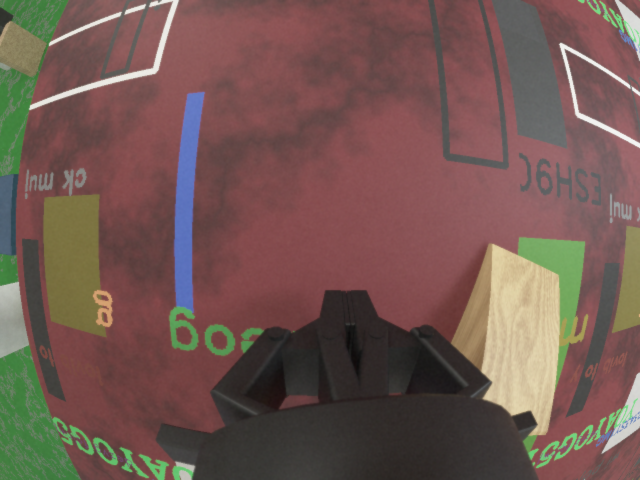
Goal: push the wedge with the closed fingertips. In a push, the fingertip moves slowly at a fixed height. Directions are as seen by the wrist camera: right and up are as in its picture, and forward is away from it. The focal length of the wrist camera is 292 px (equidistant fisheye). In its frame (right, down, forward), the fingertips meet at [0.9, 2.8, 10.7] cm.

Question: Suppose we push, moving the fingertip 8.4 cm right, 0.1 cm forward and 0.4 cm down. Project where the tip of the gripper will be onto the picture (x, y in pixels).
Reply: [525, 309]

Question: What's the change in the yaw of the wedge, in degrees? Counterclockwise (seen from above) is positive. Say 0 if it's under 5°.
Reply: -28
